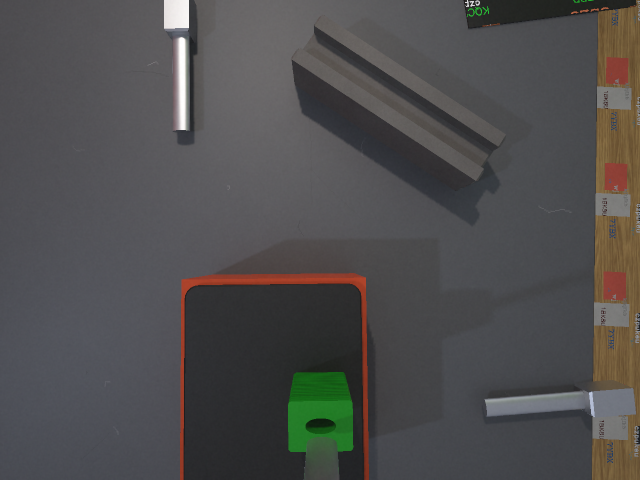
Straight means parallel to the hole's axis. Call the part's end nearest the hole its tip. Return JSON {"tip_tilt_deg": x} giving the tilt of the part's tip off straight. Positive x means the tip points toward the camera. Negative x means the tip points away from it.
{"tip_tilt_deg": 2}
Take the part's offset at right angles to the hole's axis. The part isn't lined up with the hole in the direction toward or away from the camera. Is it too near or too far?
Too far
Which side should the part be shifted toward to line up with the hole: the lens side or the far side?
the lens side
